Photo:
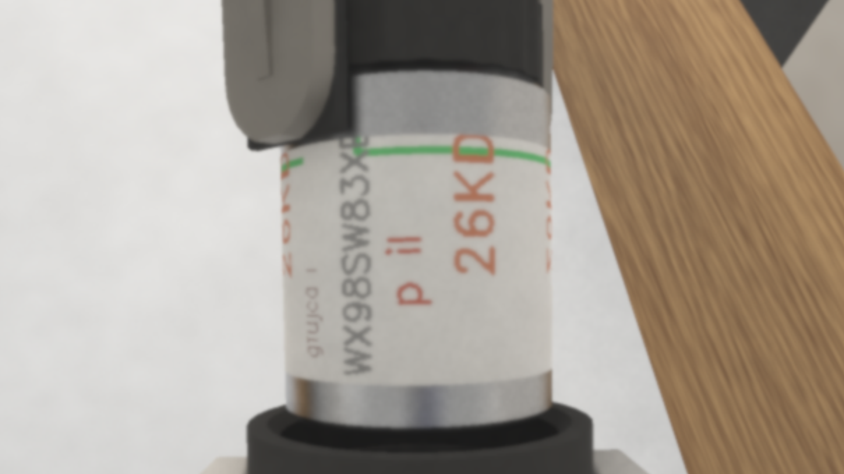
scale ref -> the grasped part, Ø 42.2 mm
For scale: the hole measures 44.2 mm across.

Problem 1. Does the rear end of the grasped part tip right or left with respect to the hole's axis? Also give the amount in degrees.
0°

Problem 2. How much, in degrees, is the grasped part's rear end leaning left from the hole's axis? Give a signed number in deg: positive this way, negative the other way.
0
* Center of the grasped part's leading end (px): (418, 412)
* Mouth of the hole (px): (418, 416)
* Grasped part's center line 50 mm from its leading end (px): (413, 98)
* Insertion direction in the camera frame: [0.02, 1.00, 0.04]
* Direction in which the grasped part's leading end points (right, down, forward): [0.02, 1.00, 0.04]
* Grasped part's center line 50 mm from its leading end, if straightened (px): (413, 98)
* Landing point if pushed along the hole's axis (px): (418, 416)
